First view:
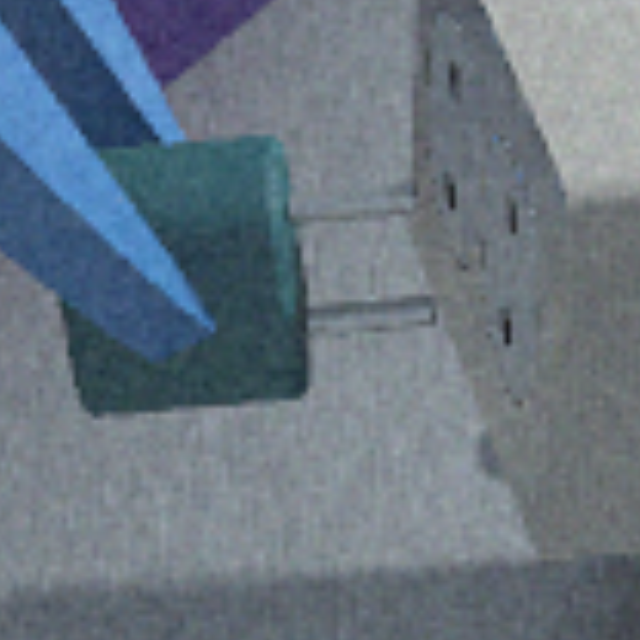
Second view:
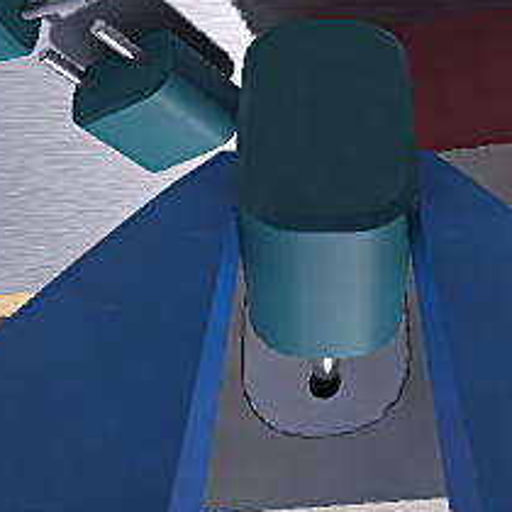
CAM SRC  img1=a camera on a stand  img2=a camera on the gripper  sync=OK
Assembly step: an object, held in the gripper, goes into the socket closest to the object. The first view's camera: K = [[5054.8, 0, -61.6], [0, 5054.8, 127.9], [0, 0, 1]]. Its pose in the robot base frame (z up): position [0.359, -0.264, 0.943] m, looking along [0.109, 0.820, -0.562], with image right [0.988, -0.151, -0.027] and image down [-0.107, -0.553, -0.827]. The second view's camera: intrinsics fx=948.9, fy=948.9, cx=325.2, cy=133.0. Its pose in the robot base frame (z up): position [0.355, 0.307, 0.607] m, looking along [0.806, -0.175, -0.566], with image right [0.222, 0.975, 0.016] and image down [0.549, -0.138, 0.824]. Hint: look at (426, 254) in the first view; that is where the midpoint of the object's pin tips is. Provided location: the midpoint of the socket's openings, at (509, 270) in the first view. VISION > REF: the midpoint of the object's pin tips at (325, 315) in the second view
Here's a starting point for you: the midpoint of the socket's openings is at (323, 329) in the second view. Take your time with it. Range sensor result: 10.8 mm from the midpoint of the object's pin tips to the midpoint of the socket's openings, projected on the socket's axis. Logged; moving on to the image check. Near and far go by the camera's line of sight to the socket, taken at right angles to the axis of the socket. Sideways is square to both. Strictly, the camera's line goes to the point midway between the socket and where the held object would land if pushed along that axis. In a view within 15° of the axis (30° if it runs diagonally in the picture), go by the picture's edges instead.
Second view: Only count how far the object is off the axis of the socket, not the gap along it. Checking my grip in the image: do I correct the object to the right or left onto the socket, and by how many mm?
Left, 1.4 mm
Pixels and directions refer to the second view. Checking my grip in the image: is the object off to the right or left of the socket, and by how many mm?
Right, 1.4 mm
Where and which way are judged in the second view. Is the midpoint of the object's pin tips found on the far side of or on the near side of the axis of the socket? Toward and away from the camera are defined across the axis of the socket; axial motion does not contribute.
near side
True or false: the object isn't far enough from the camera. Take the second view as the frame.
True
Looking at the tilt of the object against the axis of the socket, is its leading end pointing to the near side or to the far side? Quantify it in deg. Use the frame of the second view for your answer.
near side, 1.3°
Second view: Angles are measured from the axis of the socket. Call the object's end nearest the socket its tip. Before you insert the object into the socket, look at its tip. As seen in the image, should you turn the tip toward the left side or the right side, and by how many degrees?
The right side, 15.1 degrees
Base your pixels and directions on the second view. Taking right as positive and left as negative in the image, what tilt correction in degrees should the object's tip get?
15.1°
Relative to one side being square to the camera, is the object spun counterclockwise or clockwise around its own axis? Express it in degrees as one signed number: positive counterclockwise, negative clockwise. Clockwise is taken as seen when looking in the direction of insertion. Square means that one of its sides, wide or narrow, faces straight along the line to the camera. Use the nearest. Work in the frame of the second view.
0.0
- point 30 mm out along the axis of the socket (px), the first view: (291, 295)
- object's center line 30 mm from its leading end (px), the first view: (206, 274)
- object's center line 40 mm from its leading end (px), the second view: (325, 155)
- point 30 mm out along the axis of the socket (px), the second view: (278, 253)
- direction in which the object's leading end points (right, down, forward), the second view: [0.00, 0.67, 0.74]
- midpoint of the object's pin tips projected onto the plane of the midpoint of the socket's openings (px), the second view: (339, 340)
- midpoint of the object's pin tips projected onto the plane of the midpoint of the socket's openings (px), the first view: (504, 245)
